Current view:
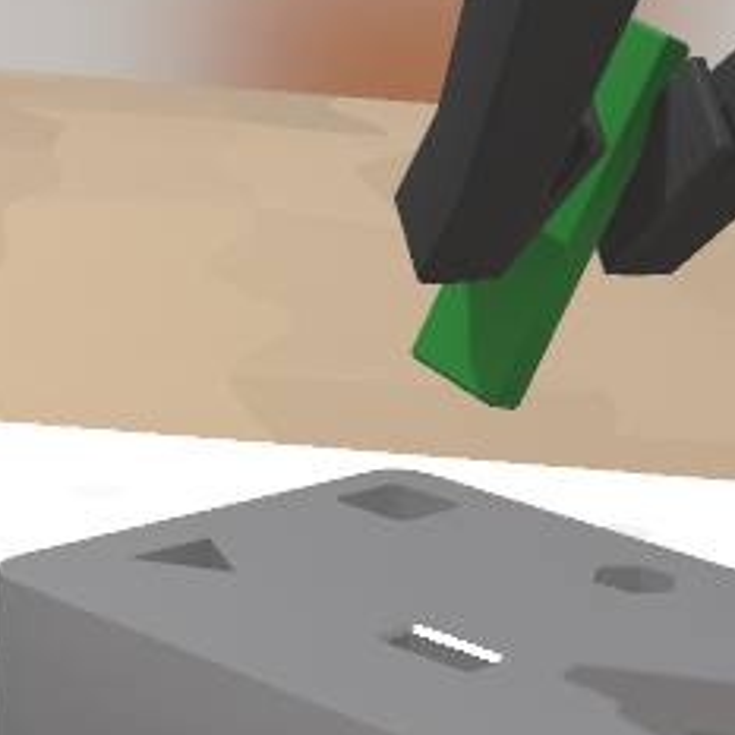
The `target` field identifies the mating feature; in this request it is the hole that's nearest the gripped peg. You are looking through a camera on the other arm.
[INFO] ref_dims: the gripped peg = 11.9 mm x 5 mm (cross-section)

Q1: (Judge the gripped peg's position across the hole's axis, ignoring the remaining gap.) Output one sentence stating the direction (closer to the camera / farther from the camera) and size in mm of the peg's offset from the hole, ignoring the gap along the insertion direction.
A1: The peg is 3.2 mm closer to the camera.
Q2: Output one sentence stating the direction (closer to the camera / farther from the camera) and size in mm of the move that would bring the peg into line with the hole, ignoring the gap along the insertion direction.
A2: Move it 3.2 mm farther from the camera.
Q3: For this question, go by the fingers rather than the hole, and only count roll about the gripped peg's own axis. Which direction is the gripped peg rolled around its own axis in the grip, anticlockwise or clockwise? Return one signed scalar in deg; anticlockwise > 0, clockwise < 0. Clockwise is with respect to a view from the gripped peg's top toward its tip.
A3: 22.3
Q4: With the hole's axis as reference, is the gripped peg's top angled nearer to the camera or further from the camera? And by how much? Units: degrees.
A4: further, 1.8°
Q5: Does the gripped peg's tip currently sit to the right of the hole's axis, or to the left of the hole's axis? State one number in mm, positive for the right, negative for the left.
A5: 0.0
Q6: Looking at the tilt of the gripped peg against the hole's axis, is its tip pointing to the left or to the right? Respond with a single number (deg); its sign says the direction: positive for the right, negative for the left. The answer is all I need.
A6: -19.9
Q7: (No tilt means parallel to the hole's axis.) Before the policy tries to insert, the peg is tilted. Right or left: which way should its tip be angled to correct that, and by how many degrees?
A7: Right, 19.9 degrees
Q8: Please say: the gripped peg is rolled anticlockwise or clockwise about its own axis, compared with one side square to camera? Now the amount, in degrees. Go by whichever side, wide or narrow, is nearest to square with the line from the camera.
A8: clockwise, 33.2°
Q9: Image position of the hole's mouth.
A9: [439, 647]
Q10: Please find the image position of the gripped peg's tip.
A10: [462, 383]
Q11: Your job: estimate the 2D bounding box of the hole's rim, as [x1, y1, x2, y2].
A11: [379, 626, 500, 670]
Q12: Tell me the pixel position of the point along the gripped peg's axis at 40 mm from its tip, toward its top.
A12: [633, 24]
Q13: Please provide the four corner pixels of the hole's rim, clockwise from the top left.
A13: [379, 637], [412, 626], [500, 658], [467, 670]
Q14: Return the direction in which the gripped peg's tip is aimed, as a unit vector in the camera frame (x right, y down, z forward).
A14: [-0.44, 0.88, 0.18]
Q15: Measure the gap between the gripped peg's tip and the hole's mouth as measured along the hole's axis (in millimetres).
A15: 29.9 mm
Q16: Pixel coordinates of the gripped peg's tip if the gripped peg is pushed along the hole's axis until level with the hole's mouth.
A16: [438, 658]
